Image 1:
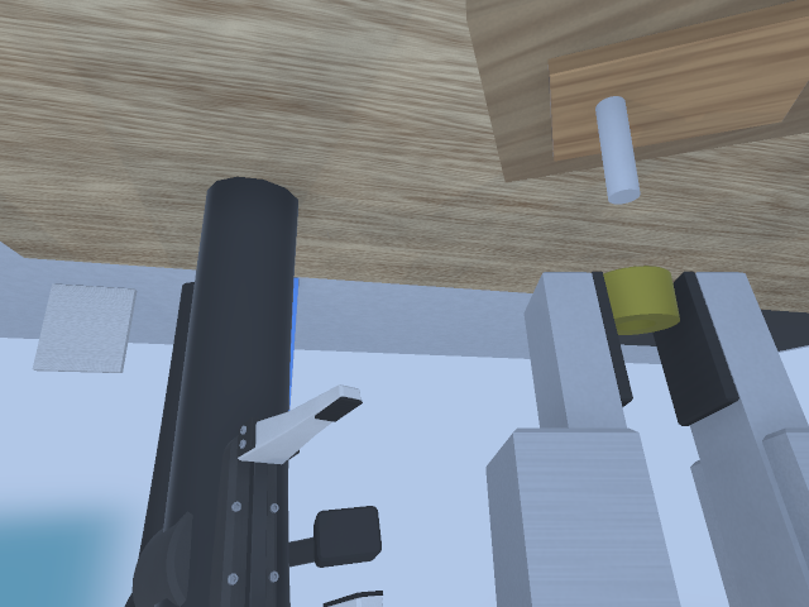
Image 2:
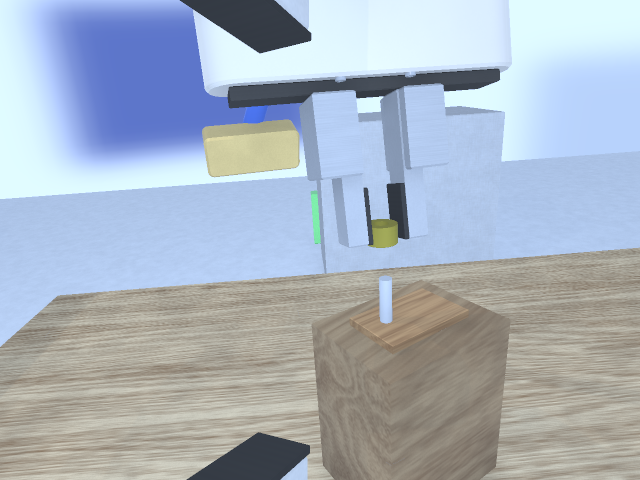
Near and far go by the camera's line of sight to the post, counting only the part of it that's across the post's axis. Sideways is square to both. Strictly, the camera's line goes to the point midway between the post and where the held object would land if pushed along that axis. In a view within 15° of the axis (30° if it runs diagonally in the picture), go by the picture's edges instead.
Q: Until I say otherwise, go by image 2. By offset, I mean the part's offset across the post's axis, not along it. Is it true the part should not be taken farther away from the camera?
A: No
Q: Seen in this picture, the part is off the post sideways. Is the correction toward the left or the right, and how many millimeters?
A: Toward the right, 1.8 mm
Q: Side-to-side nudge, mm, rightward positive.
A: 1.8 mm
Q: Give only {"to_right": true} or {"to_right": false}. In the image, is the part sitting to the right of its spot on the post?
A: {"to_right": false}
